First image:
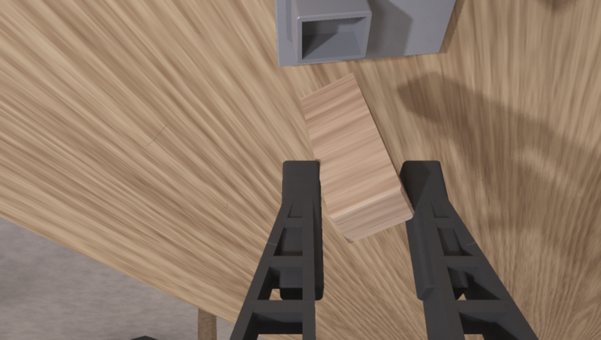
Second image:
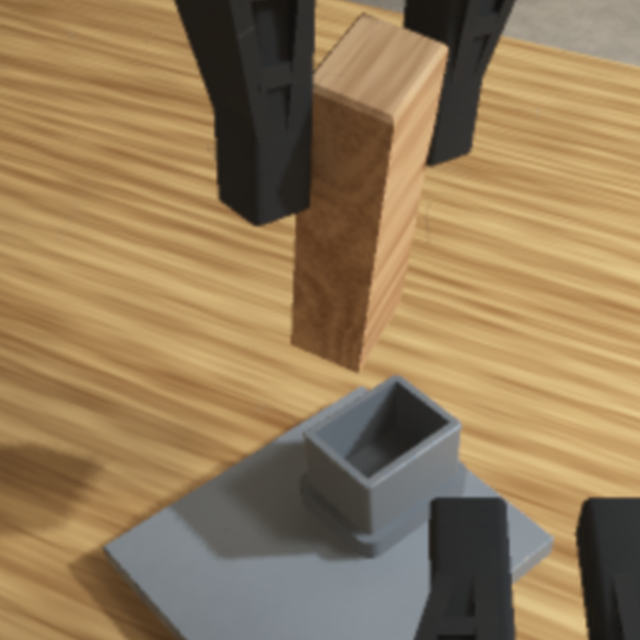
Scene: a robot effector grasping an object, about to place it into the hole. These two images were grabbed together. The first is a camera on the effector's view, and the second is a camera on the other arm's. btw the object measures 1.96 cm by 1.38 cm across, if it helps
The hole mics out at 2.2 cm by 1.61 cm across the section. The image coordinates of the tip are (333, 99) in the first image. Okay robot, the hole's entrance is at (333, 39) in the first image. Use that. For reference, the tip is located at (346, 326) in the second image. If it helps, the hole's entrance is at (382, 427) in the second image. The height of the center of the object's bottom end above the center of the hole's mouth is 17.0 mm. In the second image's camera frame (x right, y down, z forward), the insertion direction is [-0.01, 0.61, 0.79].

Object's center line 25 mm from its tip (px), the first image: (349, 144)
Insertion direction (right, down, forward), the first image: [-0.13, -0.81, 0.58]

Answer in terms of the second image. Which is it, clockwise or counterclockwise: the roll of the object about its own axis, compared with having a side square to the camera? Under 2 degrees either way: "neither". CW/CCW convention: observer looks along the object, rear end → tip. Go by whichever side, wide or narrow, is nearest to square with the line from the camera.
Clockwise

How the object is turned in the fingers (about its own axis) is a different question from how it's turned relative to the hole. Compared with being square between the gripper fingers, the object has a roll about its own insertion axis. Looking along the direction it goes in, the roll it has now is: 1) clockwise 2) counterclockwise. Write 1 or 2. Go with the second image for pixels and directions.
2

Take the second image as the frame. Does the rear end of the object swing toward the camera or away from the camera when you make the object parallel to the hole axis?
Away

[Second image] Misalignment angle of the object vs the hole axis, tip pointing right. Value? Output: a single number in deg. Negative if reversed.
-7

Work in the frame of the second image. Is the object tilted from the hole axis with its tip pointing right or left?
Left

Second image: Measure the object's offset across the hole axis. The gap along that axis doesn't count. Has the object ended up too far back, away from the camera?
Yes

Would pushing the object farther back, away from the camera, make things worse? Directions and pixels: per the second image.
Yes

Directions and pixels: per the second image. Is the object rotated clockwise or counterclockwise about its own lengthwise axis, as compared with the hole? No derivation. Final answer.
Counterclockwise

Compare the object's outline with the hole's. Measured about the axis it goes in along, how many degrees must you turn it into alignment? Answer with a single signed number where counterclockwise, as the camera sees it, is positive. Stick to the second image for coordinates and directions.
-25 degrees
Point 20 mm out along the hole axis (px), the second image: (380, 351)

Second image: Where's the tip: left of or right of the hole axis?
Left

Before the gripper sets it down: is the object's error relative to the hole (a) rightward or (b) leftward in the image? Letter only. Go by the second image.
b
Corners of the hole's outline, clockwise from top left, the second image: (313, 432), (396, 380), (450, 422), (367, 479)
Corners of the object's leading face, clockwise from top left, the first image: (303, 98), (351, 74), (363, 100), (317, 122)
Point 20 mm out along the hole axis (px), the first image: (343, 78)
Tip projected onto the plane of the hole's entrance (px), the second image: (350, 390)
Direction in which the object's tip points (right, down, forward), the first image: [-0.13, -0.67, 0.73]
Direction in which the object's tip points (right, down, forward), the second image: [-0.15, 0.48, 0.87]
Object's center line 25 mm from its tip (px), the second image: (358, 226)
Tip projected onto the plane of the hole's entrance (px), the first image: (325, 66)

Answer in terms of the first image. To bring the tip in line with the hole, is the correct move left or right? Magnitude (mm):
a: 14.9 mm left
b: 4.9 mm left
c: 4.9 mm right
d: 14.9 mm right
c

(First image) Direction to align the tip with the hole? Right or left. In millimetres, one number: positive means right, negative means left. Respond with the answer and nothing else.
4.9
